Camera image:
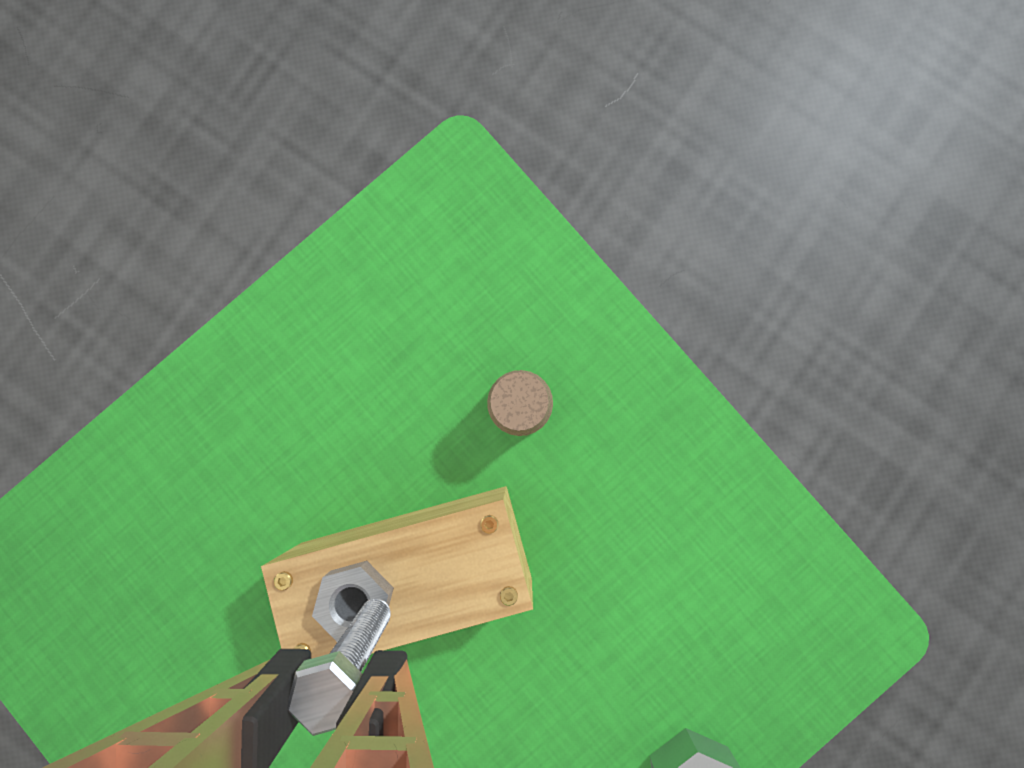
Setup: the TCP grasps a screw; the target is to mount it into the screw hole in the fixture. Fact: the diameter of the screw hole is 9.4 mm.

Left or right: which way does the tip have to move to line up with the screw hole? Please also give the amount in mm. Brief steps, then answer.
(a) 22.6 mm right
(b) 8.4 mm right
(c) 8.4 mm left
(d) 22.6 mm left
Tip at (376, 613), screw hole at (350, 605)
Gap along the axis ≈ 4.7 mm
Pushed straight in, it lands at (380, 607)
Its miss has a component of 30.7 px right
Scale that way ≈ 3.66 px/mm
Offset = 30.7 / 3.66 = 8.4 mm
Answer: c

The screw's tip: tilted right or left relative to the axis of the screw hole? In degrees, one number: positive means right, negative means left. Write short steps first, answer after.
Tip at (376, 613)
30 mm back along its center line: (342, 667)
If it were straight, that would be at (339, 663)
The difference has a component of 2.8 px right
At about 4.72 px/mm, that's 2.8 / 4.72 = 0.6 mm
Its tail end leans asin(0.6 / 30) = 1° that way, so its tip points left
Answer: -1

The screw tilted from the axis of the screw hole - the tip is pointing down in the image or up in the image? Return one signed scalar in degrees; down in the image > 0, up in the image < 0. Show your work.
Tip at (376, 613)
30 mm back along its center line: (342, 667)
If it were straight, that would be at (339, 663)
The difference has a component of 4.5 px down in the image
At about 4.86 px/mm, that's 4.5 / 4.86 = 0.9 mm
Its tail end leans asin(0.9 / 30) = 2° that way, so its tip points up in the image
Answer: -2

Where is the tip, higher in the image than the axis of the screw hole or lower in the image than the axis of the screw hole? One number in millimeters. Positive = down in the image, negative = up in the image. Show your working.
Tip at (376, 613), screw hole at (350, 605)
Gap along the axis ≈ 4.7 mm
Pushed straight in, it lands at (380, 607)
Its miss has a component of 1.1 px down in the image
Scale that way ≈ 3.75 px/mm
Offset = 1.1 / 3.75 = 0.3 mm
Answer: +0.3

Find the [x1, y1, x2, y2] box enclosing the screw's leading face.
[361, 598, 390, 627]

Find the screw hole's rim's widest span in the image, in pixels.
35 px

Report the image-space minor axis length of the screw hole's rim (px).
34 px

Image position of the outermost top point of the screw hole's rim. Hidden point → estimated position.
(350, 588)
